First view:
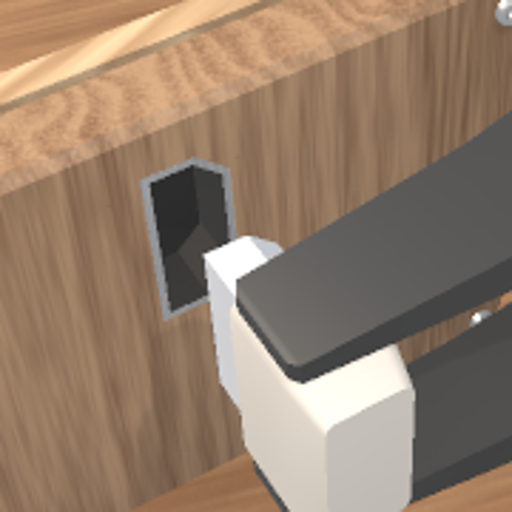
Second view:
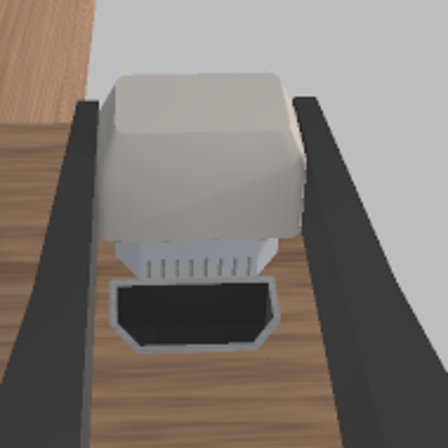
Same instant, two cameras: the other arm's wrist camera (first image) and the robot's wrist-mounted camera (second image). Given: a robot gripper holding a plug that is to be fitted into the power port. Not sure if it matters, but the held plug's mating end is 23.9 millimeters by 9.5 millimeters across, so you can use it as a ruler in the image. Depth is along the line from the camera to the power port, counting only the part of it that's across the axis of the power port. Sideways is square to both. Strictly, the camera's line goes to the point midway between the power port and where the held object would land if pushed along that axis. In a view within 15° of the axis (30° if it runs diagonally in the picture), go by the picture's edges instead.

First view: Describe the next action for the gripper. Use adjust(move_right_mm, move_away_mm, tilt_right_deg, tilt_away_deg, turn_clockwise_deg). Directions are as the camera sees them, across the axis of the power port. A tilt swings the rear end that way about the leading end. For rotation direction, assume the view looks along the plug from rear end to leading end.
adjust(0.0, 0.0, 0, 0, 0)
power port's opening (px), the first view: (194, 236)
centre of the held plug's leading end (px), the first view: (246, 304)
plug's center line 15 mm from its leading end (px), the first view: (310, 389)
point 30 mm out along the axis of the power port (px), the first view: (316, 399)
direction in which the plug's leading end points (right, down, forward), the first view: [-0.48, -0.62, 0.62]
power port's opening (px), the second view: (194, 313)
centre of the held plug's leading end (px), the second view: (196, 249)
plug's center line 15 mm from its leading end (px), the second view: (198, 172)
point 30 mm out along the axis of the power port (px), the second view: (198, 163)
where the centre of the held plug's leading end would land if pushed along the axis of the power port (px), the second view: (194, 313)
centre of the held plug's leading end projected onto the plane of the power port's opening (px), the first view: (194, 236)
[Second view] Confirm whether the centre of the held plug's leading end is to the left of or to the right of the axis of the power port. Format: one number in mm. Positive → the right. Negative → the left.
0.0
